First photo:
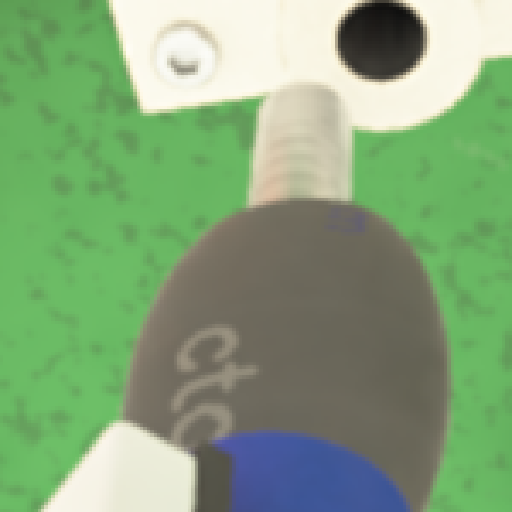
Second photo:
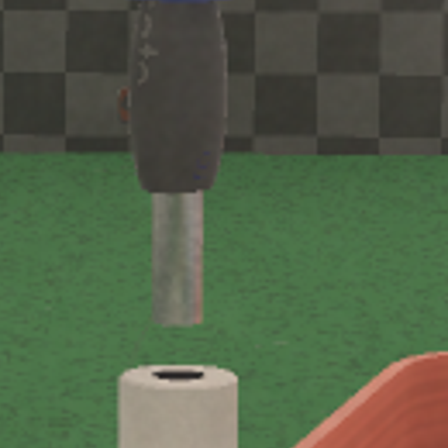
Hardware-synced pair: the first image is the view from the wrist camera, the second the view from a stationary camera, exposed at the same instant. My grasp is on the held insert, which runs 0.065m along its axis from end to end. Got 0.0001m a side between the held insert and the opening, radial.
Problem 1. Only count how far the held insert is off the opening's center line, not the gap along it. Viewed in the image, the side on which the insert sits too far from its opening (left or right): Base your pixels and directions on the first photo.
Left
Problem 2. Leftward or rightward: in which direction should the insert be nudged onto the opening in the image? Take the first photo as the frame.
Rightward
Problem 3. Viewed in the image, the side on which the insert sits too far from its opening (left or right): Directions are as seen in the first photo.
Left
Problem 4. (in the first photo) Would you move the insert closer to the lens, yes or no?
Yes
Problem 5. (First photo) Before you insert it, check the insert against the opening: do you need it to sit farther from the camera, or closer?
Closer
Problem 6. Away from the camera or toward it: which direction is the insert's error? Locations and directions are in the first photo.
Away from the camera.
